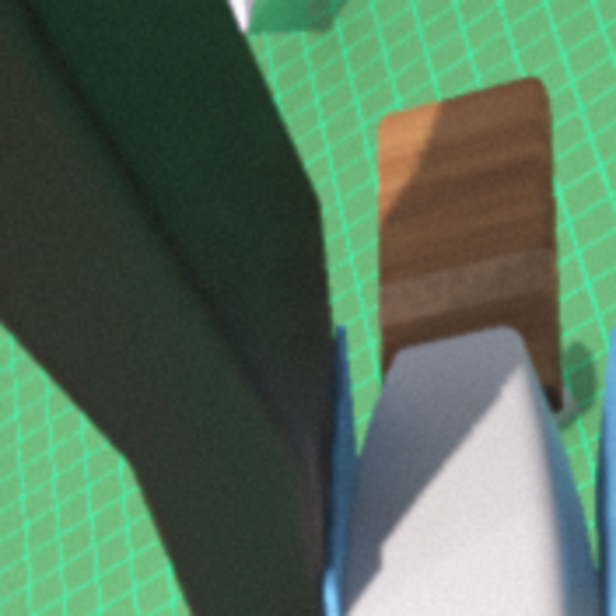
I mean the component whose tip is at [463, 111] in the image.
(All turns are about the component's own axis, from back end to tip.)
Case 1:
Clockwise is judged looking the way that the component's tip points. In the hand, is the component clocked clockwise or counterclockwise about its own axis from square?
Counterclockwise
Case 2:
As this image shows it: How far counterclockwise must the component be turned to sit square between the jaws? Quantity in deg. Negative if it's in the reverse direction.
-17
